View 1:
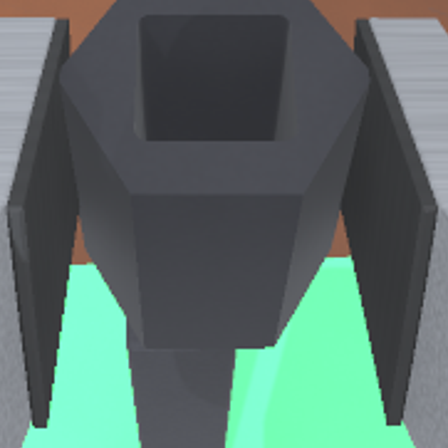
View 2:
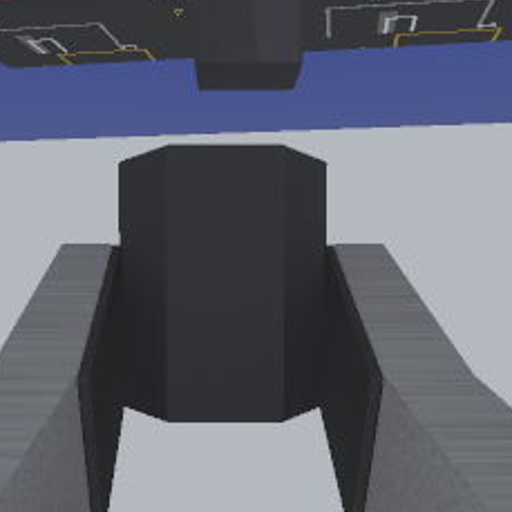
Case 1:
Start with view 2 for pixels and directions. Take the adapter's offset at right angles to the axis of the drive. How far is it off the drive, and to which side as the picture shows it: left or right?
3.0 mm to the left
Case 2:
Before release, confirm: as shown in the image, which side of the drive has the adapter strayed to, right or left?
Left
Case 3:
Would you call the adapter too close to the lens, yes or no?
No
